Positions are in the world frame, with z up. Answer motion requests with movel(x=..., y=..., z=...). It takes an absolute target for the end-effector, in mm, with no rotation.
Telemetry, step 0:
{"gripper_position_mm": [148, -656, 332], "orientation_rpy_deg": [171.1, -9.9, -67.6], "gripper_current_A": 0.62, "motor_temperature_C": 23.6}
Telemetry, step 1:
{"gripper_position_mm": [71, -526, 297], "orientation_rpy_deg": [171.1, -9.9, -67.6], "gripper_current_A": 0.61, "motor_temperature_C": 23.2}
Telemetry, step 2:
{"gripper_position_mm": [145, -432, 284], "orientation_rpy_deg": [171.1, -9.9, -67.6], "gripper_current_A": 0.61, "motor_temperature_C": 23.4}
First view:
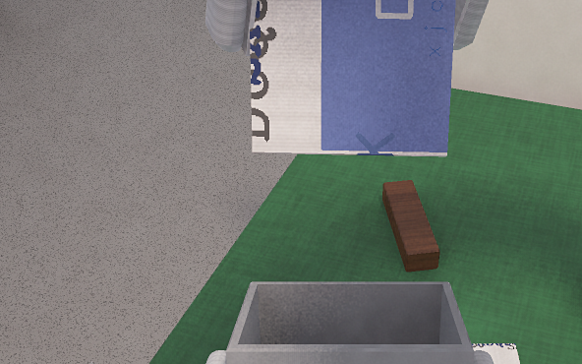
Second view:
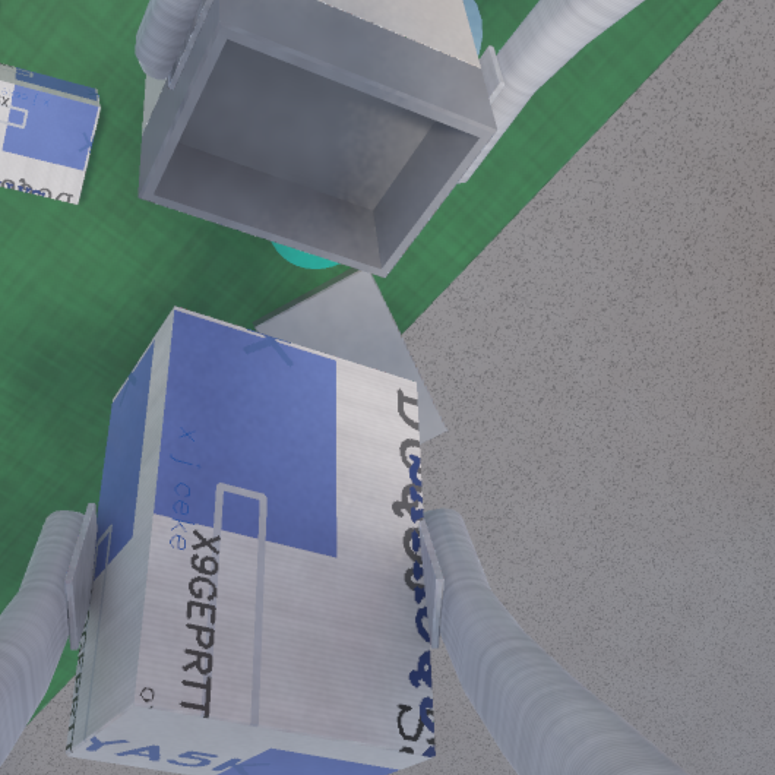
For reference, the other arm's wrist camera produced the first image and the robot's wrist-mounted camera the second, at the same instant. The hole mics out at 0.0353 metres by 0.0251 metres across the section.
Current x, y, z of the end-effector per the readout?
[145, -432, 284]
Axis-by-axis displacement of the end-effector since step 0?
[-3, 224, -48]
